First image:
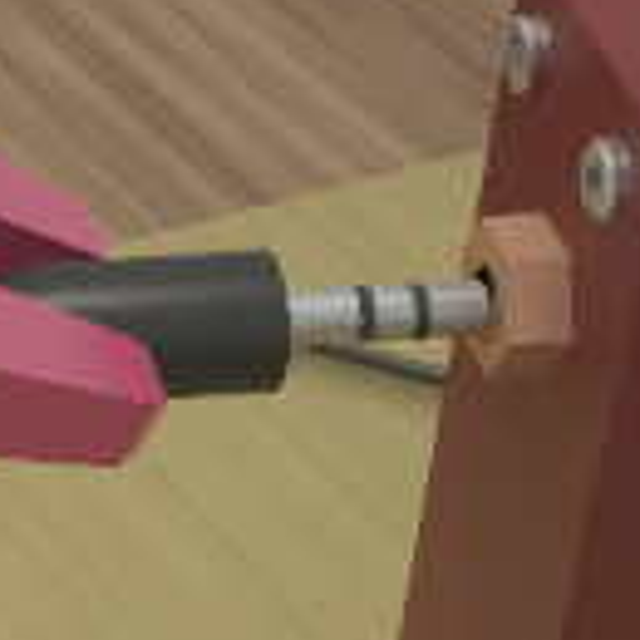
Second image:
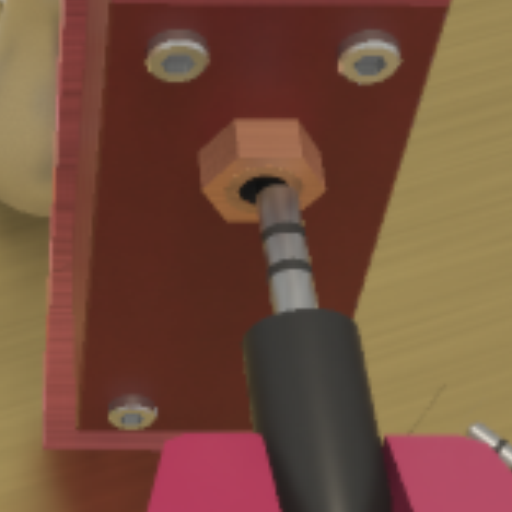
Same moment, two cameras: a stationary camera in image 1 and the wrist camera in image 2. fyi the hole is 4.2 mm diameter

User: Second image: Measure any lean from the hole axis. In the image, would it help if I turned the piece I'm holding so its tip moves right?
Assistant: Yes

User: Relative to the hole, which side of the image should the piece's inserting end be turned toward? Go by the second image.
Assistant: Right

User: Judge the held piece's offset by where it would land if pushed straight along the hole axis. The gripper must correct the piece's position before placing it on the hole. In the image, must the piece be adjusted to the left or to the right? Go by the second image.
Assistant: To the left

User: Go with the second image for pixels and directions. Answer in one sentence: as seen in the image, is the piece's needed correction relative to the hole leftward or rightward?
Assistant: Its needed correction is leftward.
